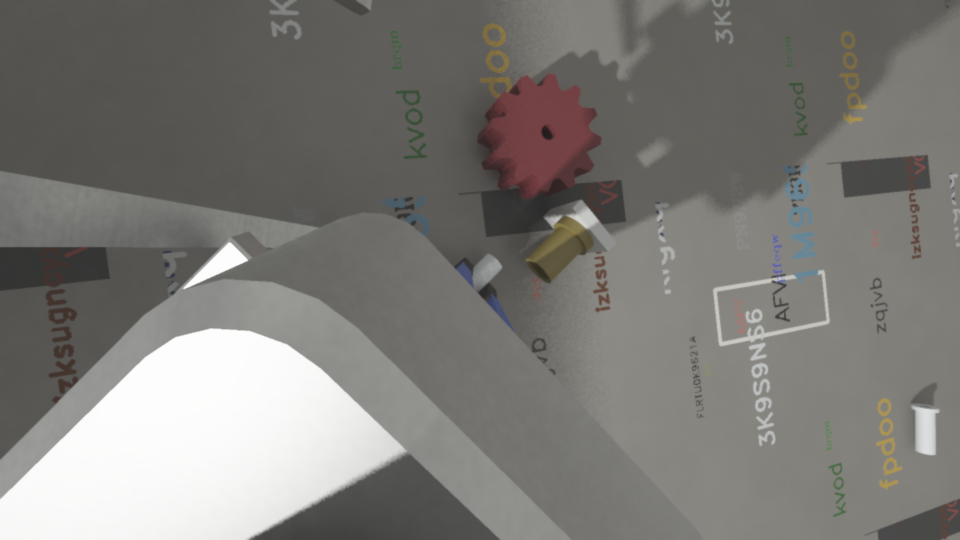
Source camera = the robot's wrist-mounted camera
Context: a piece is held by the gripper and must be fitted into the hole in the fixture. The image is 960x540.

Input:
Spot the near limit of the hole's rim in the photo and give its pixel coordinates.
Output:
(541,268)

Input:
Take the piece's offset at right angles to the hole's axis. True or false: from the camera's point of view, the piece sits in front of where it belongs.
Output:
False

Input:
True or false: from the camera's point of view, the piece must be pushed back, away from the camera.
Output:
False

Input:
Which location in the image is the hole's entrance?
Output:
(538,270)

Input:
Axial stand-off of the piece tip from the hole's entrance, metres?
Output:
0.0092 m

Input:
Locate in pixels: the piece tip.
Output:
(494,261)

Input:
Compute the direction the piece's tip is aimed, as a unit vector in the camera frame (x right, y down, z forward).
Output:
[0.69, -0.68, 0.24]

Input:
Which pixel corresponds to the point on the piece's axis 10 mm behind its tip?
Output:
(478,277)
